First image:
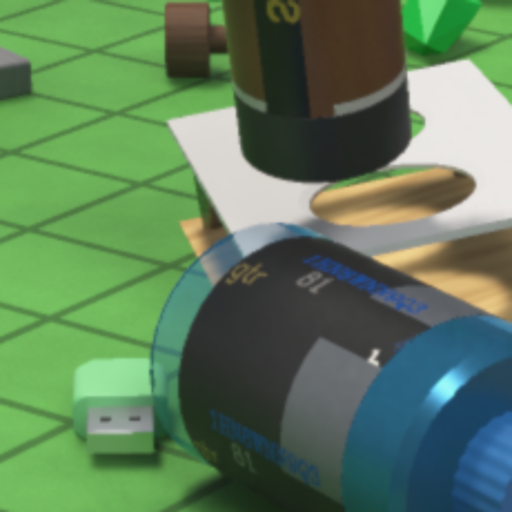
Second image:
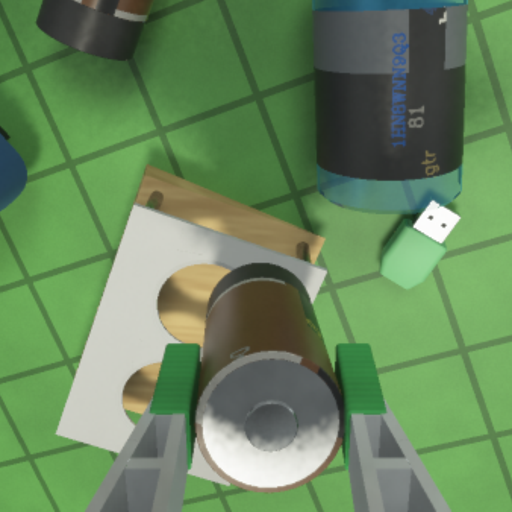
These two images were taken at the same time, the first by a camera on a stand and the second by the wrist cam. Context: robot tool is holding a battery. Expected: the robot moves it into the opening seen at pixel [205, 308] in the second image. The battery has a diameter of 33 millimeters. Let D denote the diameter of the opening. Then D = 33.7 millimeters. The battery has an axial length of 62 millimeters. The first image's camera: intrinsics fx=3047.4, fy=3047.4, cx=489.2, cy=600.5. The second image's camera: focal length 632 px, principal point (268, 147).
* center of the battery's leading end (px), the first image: (326, 140)
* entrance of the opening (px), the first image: (392, 189)
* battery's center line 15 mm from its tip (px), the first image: (319, 70)
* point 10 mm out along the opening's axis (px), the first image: (385, 142)
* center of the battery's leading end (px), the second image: (259, 313)
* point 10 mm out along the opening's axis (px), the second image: (202, 325)
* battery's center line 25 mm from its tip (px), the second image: (263, 349)
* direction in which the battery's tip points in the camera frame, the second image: [-0.06, -0.13, 0.99]
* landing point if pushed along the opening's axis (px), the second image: (260, 283)
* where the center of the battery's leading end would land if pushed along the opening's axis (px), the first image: (340, 230)

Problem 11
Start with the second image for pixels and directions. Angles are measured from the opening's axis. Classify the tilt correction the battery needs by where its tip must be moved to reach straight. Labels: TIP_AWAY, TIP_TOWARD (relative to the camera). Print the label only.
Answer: TIP_TOWARD

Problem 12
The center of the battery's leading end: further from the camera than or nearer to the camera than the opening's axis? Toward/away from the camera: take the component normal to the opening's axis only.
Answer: nearer

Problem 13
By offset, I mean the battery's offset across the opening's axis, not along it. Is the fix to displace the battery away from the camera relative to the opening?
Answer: Yes

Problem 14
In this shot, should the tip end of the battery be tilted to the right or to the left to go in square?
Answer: It should be tilted to the right.

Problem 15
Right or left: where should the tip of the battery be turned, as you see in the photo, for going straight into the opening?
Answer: right

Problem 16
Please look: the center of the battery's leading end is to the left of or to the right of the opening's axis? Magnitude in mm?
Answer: 17.9 mm right

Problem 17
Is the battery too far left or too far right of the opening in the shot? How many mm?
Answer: Right, 17.9 mm
